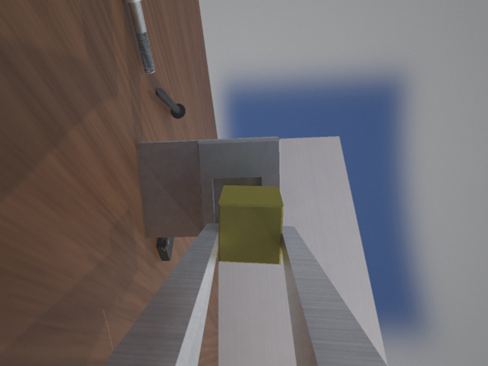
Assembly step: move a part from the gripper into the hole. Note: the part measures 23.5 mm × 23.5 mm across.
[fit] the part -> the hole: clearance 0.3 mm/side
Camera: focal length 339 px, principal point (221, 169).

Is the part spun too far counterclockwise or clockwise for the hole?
Clockwise

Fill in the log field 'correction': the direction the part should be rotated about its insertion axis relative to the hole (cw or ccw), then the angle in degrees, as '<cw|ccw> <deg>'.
ccw 3

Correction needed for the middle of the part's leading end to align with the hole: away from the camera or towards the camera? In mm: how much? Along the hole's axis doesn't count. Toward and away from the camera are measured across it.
1 mm away

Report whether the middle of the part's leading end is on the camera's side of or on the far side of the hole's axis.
camera's side

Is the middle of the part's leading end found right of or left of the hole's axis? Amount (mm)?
6 mm right

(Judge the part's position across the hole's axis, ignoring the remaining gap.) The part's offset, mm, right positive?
6 mm

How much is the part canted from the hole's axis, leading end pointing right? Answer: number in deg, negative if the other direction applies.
+2

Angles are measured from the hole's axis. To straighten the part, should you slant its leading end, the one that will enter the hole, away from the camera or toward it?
away

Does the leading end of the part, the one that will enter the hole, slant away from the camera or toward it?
toward

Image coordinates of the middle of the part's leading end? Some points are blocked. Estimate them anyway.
(250, 211)

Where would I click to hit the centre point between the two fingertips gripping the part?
(250, 228)

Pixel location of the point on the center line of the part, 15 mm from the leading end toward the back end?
(250, 224)

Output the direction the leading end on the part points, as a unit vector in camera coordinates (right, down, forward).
[0.09, -0.24, 0.97]

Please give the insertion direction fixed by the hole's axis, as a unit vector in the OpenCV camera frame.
[0.05, -0.19, 0.98]

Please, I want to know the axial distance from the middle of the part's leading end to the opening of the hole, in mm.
18

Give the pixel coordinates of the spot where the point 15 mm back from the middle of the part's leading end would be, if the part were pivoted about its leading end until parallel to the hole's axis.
(251, 223)

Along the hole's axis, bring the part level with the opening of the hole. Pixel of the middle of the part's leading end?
(249, 199)
